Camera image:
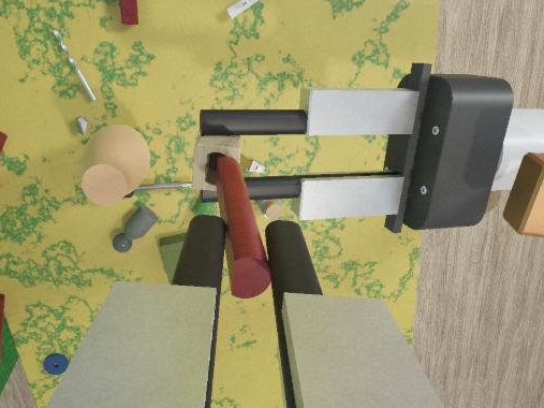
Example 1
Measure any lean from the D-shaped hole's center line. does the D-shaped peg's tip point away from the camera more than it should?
no
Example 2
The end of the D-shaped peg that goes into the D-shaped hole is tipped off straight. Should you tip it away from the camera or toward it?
away
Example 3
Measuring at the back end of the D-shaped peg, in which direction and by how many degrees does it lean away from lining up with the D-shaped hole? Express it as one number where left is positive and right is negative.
-7°
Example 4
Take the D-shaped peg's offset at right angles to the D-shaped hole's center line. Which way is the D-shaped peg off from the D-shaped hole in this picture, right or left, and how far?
Right, 4.7 mm
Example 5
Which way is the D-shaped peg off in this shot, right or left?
It's off to the right.
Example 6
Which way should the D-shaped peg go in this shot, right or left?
It should go left.
